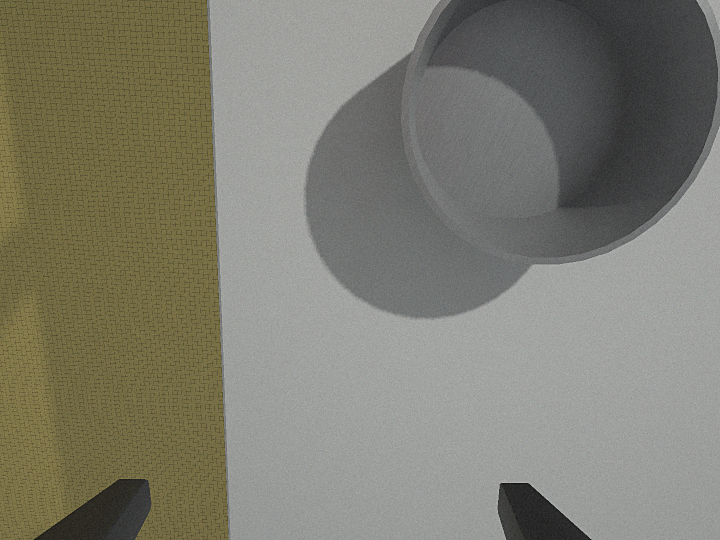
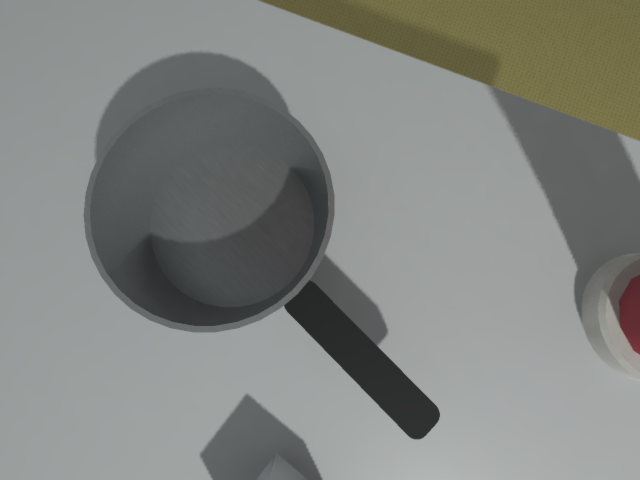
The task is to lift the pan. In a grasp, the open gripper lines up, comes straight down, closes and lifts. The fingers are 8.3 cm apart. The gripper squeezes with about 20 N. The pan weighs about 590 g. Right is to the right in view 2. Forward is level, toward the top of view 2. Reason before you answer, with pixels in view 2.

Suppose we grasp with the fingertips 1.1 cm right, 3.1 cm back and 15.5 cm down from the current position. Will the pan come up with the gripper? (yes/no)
Open fingertips: (133, 134) and (183, 22)
Their height above the table: 4.3 cm
Way in: a finger hits the pan at (119, 130).
Answer: no
